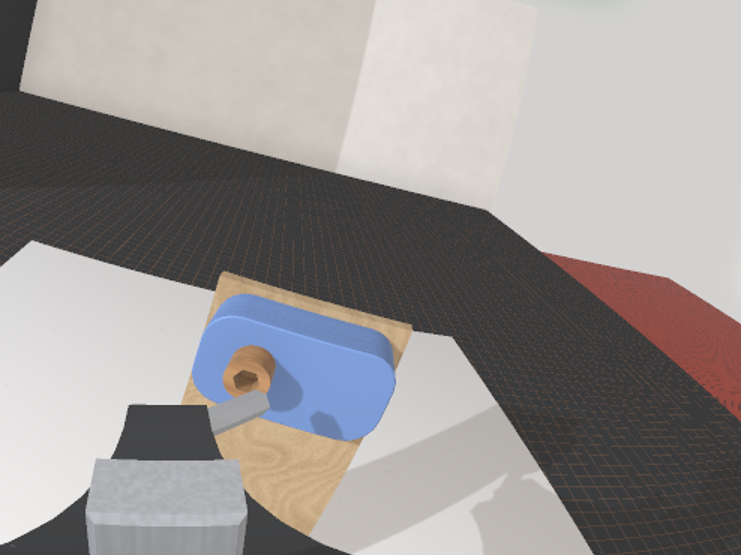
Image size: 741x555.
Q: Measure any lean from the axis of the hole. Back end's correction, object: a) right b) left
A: a
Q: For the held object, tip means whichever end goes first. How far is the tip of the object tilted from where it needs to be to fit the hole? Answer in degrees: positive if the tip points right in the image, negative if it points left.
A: +31.9°
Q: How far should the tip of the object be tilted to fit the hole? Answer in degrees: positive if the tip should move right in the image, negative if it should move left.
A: -31.9°
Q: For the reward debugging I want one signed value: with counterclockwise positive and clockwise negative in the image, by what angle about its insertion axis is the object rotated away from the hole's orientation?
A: 13.2°
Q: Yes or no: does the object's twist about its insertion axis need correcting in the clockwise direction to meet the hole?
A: Yes
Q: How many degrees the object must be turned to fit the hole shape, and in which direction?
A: 13.2° clockwise
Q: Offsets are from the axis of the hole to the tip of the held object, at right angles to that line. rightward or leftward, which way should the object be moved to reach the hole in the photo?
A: leftward
